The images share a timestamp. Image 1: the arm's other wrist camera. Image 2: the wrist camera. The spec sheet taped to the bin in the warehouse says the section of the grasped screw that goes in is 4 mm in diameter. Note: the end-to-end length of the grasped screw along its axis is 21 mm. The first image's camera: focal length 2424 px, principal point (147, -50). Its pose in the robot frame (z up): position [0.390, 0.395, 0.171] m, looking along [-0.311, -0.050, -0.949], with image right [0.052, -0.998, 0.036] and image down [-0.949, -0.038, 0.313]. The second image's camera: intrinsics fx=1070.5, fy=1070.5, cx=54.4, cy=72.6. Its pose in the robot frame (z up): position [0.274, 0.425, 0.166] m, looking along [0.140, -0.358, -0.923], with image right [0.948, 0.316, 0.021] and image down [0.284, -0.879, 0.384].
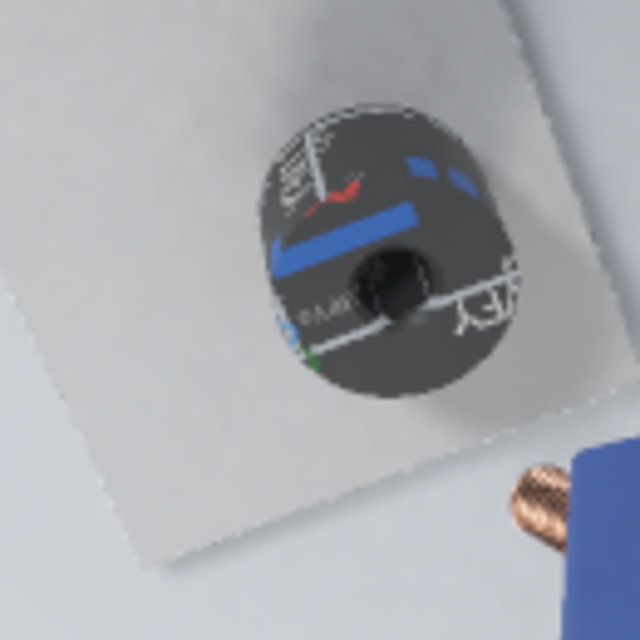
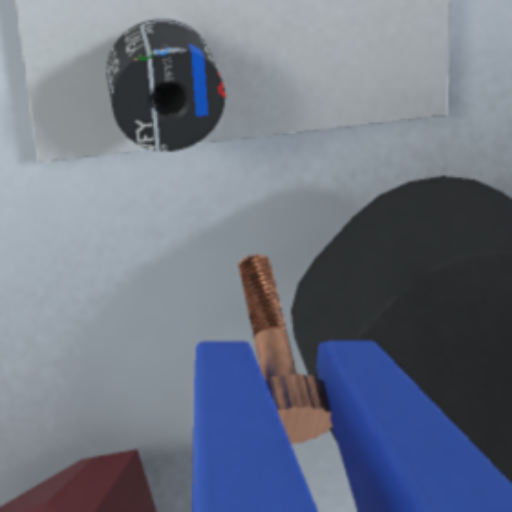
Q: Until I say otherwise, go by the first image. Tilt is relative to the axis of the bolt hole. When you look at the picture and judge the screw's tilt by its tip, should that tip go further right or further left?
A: The tip should go further right.
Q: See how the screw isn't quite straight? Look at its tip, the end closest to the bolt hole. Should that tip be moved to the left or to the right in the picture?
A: Right
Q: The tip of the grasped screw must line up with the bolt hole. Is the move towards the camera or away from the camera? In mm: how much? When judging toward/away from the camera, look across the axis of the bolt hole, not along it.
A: away, 6 mm
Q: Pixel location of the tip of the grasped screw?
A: (537, 497)
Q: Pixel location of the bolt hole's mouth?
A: (396, 287)
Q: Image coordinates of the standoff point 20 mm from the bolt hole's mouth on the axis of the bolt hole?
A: (438, 429)
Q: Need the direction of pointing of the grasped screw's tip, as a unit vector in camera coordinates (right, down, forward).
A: [-0.42, -0.13, 0.90]
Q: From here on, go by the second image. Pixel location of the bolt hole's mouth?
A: (168, 100)
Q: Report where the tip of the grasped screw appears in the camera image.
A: (253, 262)
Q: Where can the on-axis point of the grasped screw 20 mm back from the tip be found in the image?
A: (289, 419)
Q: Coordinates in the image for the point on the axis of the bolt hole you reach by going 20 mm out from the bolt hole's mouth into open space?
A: (186, 160)
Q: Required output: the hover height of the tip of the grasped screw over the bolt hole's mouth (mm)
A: 39 mm
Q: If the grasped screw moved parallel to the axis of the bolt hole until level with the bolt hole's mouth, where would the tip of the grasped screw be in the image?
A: (205, 123)
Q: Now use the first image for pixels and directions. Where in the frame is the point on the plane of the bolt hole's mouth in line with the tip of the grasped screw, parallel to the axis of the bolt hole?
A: (431, 200)
